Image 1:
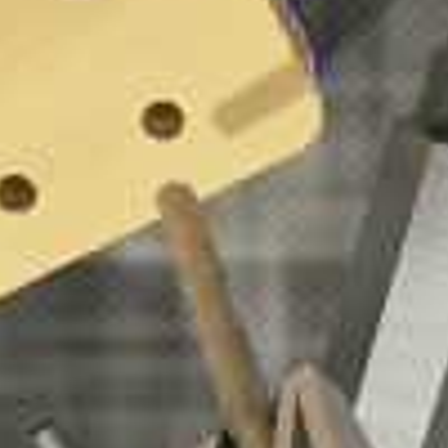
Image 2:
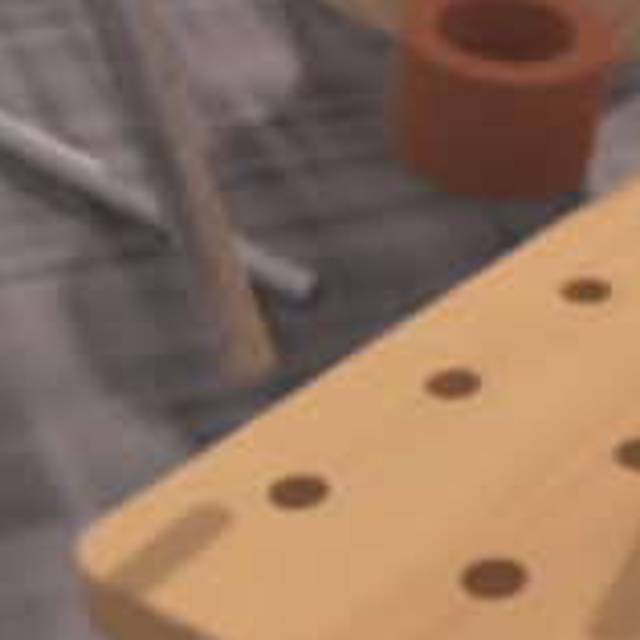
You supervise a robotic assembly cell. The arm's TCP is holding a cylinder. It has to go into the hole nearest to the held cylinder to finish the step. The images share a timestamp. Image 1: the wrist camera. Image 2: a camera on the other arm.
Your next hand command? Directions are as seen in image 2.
Tilt the cylinder's back end 10° right, pivoting on its tip. Move the cylinder 2.7 mm right and 4.9 mm closer to the camera. Then push it straight in.
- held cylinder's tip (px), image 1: [175, 198]
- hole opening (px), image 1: [163, 120]
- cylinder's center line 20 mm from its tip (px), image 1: [208, 291]
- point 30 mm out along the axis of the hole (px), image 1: [158, 239]
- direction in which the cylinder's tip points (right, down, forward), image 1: [-0.22, -0.52, 0.83]
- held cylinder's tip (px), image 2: [247, 364]
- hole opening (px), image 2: [298, 492]
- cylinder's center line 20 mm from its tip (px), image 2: [168, 146]
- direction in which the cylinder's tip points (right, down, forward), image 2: [0.28, 0.80, 0.53]
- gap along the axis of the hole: 9.9 mm
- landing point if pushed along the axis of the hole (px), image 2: [261, 464]
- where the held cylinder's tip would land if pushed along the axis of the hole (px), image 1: [176, 162]
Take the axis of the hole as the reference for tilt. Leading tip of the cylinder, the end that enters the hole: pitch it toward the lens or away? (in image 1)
Away
